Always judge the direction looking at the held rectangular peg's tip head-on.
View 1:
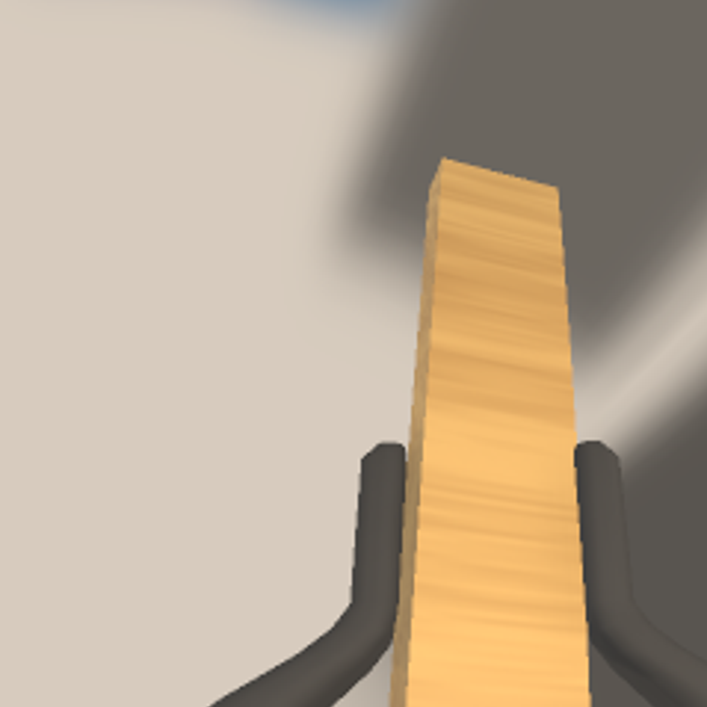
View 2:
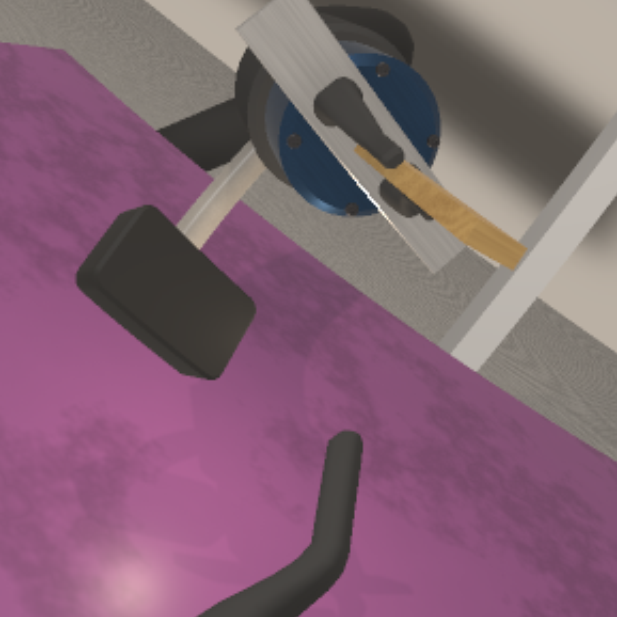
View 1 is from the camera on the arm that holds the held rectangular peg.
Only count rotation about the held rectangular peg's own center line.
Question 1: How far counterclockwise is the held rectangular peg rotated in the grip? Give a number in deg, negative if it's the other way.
18.4
